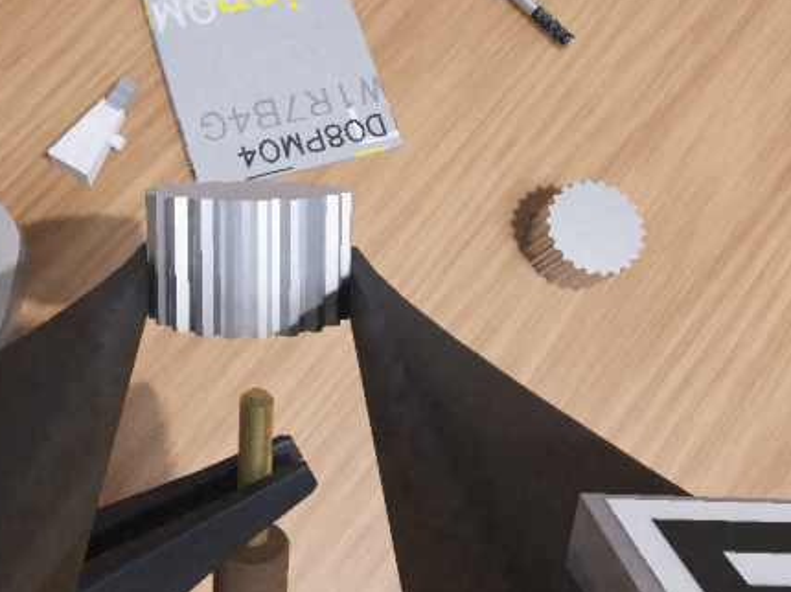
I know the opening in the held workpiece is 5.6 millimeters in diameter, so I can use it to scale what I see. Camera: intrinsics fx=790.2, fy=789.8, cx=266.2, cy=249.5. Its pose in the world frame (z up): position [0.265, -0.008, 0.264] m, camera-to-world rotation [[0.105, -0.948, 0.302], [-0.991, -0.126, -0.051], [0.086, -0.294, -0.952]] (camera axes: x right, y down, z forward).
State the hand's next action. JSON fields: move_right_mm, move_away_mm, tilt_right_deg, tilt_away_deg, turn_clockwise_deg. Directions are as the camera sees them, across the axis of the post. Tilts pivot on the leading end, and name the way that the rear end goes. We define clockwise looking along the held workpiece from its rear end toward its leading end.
{"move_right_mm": 1.6, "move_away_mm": 1.1, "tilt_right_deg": 2, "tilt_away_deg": -9, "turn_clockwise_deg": 0}
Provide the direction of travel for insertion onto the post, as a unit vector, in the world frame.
[-0.80, -0.10, -0.59]
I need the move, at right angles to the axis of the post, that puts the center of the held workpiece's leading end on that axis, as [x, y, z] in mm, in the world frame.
[0.8, -1.6, -0.8]
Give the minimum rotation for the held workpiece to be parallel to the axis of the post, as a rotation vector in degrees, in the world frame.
[2, -9, -1]
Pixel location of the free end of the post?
(257, 393)
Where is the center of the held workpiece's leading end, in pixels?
(249, 310)
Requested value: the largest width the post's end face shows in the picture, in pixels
21 px
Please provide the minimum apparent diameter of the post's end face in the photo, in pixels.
10 px
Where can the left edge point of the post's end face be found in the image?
(246, 392)
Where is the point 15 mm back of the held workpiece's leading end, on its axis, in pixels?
(249, 206)
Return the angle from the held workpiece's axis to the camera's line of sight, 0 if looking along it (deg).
76°
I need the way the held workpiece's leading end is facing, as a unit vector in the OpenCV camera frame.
[0.00, 0.99, 0.17]
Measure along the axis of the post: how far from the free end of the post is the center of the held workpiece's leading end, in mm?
13.9 mm
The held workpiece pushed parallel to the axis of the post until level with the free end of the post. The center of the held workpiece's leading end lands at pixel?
(246, 396)
